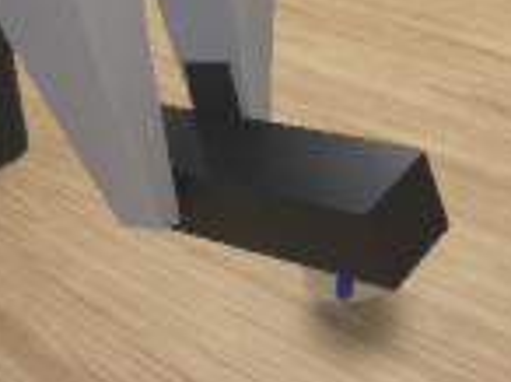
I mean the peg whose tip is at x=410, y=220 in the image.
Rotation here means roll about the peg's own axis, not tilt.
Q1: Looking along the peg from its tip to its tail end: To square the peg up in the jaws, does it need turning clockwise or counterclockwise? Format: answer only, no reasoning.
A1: Clockwise
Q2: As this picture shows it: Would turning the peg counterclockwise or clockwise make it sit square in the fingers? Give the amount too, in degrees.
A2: Clockwise, 14°
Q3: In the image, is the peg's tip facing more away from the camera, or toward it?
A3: Toward
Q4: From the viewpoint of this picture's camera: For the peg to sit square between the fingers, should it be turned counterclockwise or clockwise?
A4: Clockwise
